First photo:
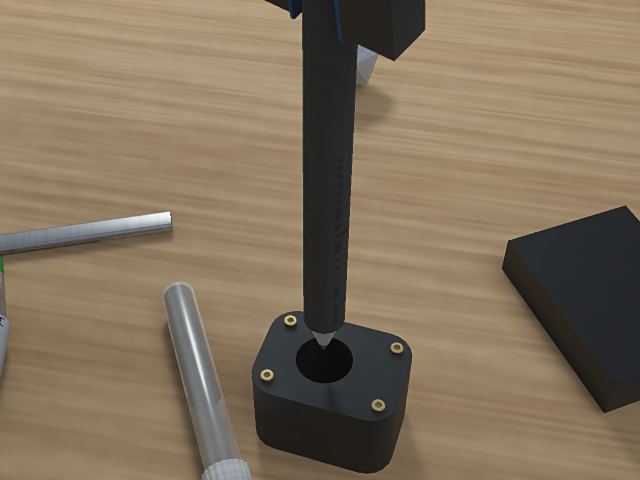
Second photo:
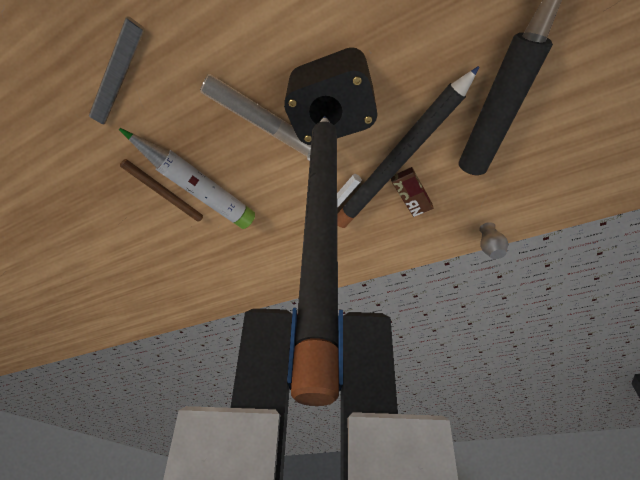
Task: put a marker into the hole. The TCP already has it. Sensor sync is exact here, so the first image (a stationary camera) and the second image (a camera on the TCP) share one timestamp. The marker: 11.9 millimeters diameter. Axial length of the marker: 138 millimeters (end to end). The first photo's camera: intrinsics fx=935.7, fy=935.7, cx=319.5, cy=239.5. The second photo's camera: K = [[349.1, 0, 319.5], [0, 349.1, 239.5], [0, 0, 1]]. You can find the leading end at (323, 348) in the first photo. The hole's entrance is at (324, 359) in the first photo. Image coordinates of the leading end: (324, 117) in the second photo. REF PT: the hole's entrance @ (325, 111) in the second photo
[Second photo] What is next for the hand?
It's lined up and straight, so slide it straight in.
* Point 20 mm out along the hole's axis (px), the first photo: (325, 318)
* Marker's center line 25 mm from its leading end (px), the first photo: (324, 294)
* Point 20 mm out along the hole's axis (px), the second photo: (325, 132)
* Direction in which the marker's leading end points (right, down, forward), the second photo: [0.03, -0.74, 0.67]
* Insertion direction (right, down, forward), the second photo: [0.03, -0.74, 0.67]
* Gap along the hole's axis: 6 mm
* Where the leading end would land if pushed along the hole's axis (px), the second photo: (325, 112)
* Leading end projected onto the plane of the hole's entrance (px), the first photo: (323, 359)
